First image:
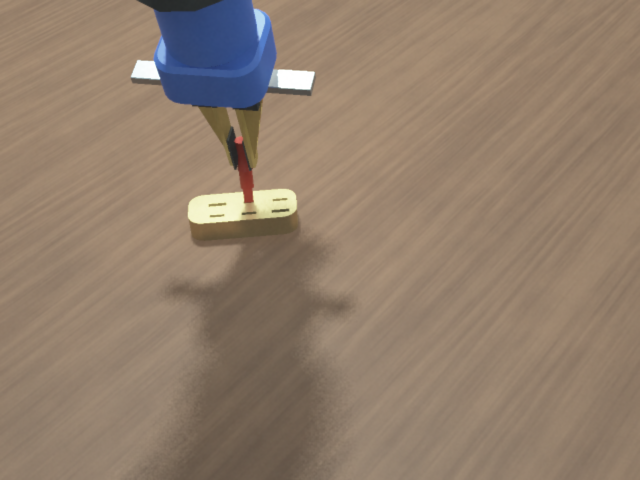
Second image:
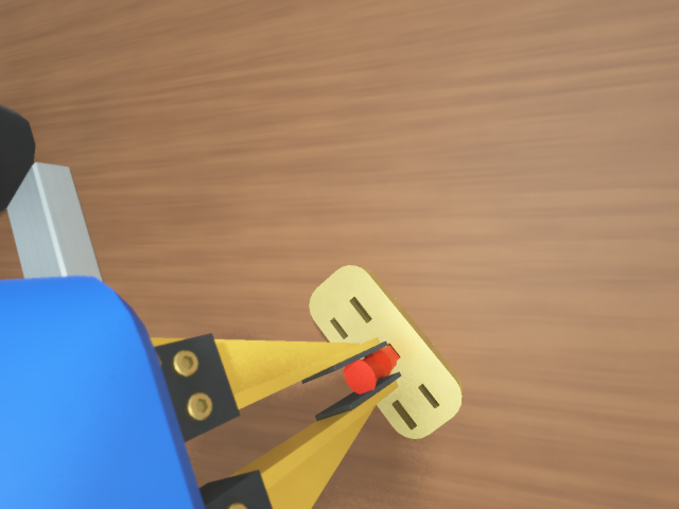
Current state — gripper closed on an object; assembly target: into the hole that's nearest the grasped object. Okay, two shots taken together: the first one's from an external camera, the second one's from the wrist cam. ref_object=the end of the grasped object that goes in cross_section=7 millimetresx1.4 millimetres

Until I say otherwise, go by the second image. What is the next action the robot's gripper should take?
It's lined up and straight, so push it straight in.

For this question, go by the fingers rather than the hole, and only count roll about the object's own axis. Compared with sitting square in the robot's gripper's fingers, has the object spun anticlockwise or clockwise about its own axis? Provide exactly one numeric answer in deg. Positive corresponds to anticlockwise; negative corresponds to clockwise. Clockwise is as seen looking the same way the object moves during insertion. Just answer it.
15.5
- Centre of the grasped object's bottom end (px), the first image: (249, 201)
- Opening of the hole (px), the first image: (248, 202)
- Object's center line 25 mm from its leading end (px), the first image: (245, 173)
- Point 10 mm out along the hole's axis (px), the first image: (247, 191)
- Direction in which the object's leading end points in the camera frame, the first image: [0.04, 0.77, 0.64]
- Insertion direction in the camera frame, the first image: [0.05, 0.77, 0.64]
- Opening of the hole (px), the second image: (393, 351)
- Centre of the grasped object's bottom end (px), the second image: (393, 352)
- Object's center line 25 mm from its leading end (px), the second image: (380, 361)
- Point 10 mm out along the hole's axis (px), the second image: (388, 354)
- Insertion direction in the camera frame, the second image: [0.32, 0.08, 0.95]
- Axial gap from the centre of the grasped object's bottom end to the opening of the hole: 0.2 mm
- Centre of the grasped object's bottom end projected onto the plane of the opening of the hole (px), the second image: (393, 352)
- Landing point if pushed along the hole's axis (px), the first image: (249, 202)

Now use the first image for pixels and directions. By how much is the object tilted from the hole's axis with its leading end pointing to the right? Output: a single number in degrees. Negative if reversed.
-0.5
